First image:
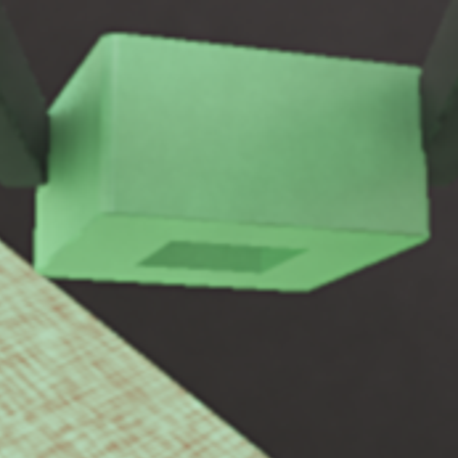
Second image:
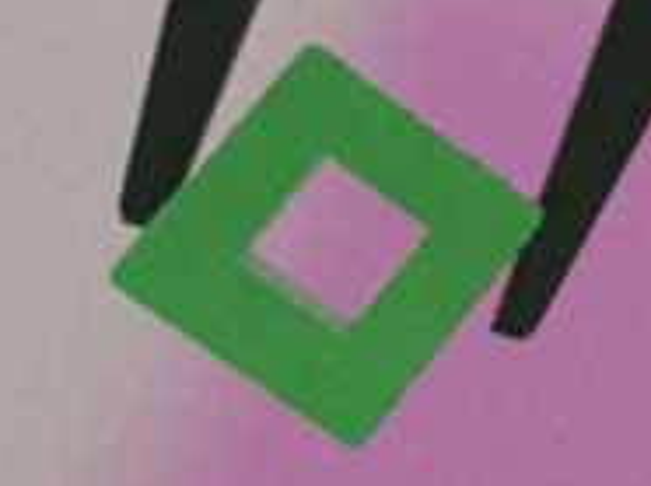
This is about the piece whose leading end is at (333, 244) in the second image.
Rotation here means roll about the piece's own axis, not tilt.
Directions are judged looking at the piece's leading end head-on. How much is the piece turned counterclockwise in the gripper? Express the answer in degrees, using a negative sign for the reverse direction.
-18.5

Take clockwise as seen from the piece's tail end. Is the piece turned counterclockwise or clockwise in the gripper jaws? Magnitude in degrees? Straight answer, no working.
18.5° counterclockwise
